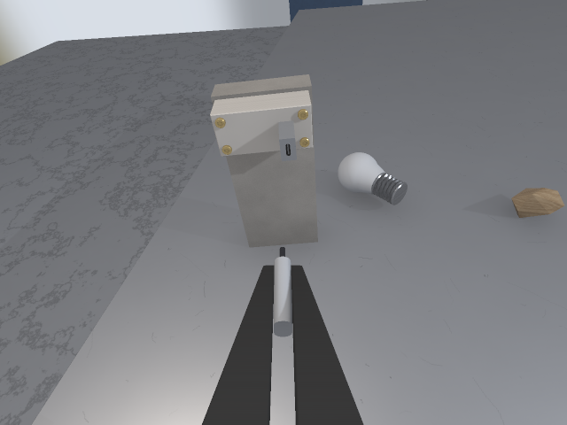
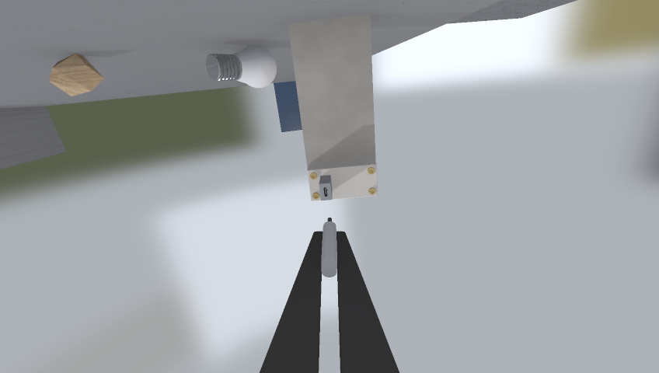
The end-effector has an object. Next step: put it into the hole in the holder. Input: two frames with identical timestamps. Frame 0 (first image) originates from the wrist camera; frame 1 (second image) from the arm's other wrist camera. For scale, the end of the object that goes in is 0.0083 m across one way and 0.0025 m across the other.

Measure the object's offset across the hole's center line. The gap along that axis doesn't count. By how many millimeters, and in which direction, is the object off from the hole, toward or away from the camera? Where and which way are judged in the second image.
9.9 mm toward the camera
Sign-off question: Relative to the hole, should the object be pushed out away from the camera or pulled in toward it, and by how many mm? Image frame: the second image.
Out away from the camera, 9.9 mm
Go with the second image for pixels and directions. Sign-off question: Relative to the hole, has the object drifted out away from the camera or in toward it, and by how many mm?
In toward the camera, 9.9 mm
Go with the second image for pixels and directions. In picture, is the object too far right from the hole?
Yes
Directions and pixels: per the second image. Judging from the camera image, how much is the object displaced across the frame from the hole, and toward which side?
4.2 mm toward the right
